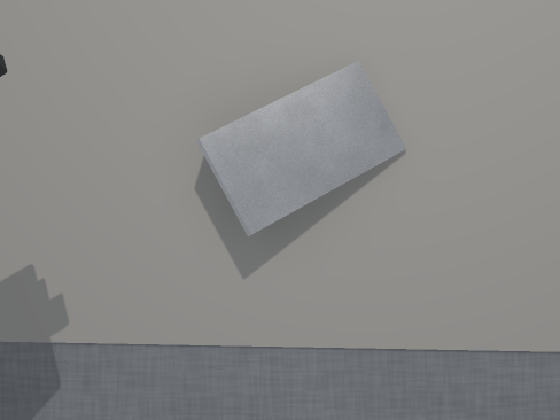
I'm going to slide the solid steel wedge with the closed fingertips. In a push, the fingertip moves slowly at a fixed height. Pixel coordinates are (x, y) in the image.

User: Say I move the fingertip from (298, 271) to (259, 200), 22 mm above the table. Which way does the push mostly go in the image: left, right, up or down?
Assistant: up

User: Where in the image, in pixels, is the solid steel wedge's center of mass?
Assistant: (285, 156)

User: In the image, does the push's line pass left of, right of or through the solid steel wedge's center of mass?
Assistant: Left of it

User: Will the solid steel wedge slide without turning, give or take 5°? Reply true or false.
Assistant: false
